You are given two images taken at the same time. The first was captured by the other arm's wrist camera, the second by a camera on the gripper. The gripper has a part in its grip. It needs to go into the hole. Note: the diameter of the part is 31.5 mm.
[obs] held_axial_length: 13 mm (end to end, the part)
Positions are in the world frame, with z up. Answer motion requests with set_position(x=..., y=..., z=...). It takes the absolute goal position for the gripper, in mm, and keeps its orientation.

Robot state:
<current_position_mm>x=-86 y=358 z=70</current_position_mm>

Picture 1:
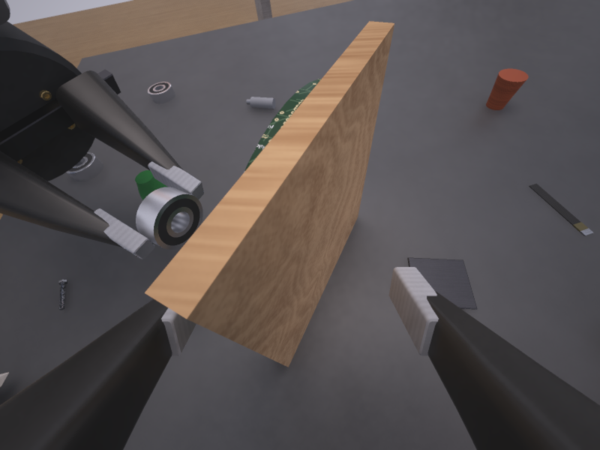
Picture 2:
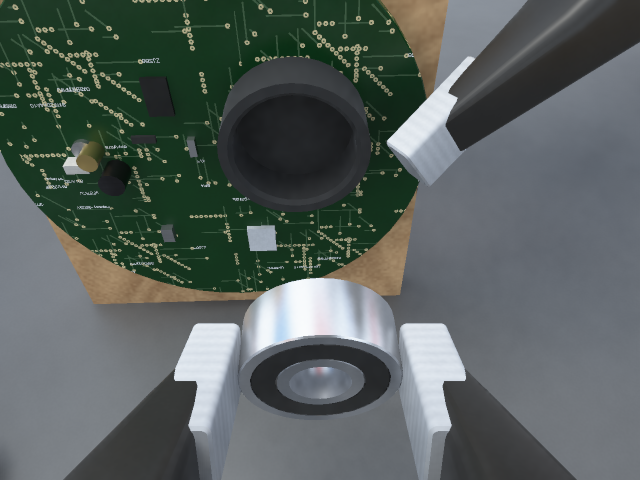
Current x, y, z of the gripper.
x=-86 y=358 z=70

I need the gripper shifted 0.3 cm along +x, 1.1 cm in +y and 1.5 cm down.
set_position(x=-83, y=369, z=55)
